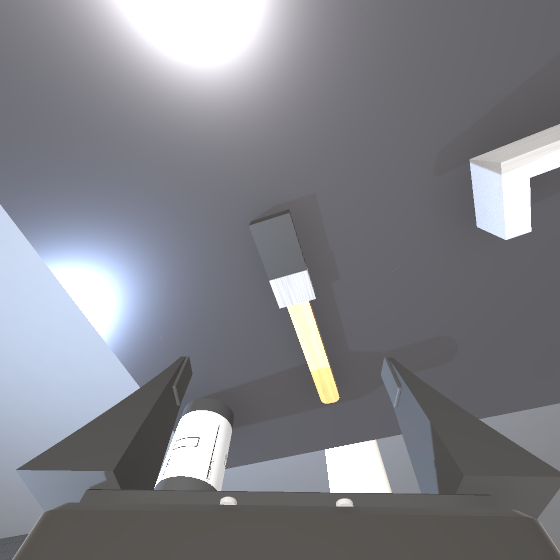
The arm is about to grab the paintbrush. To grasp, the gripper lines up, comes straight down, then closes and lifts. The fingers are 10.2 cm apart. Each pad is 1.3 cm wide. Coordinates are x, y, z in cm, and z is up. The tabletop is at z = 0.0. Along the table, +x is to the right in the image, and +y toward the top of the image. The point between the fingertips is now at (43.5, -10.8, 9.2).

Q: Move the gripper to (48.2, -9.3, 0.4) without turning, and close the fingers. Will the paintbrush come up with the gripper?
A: No.

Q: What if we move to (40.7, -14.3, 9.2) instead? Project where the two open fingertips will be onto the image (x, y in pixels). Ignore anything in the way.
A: (153, 409) and (325, 411)

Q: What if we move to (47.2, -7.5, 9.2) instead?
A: (257, 313) and (471, 314)

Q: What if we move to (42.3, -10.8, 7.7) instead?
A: (178, 346) and (353, 346)

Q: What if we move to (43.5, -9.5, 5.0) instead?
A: (207, 303) and (365, 303)

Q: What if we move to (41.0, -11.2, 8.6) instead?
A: (152, 361) and (333, 362)

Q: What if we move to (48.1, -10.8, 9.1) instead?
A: (277, 363) and (468, 364)

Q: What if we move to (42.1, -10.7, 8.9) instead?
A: (166, 359) and (354, 360)
